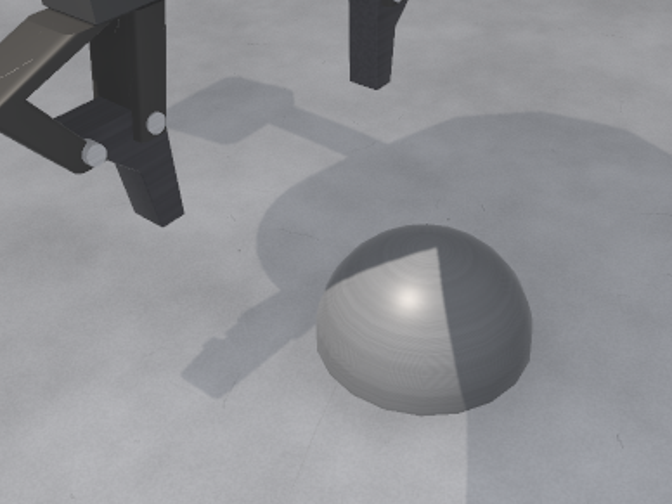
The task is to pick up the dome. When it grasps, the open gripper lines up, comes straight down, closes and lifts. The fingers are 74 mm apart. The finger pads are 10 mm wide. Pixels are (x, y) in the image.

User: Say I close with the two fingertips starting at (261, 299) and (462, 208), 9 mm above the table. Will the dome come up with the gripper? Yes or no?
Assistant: No
